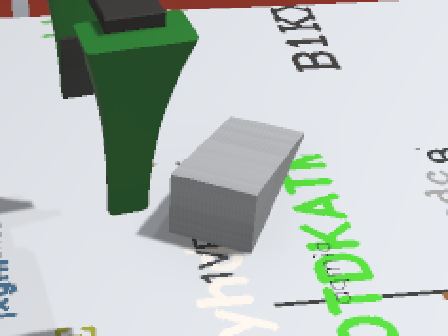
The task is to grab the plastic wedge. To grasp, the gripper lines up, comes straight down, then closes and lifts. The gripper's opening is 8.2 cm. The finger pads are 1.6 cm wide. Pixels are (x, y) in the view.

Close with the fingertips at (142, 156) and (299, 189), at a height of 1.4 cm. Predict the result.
It's held firmly, and lifts cleanly.
